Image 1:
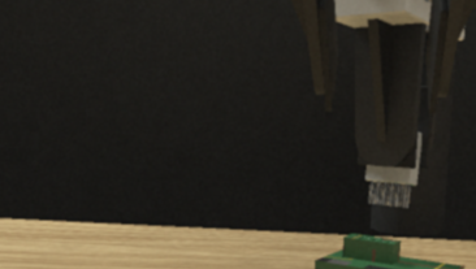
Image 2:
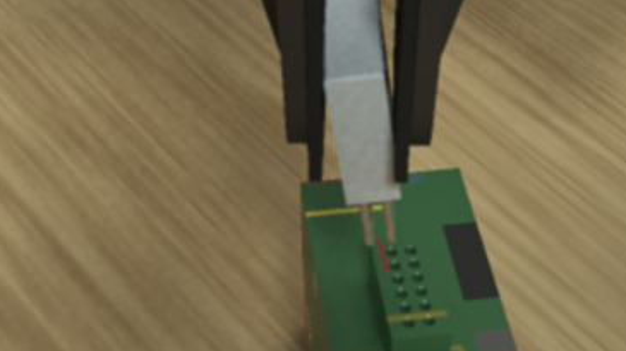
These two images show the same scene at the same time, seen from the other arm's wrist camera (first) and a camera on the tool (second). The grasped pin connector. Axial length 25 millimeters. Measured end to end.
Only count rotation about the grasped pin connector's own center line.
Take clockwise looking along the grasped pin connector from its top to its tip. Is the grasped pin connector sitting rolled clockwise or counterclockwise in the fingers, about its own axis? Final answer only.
counterclockwise
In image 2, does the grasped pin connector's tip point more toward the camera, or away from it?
away
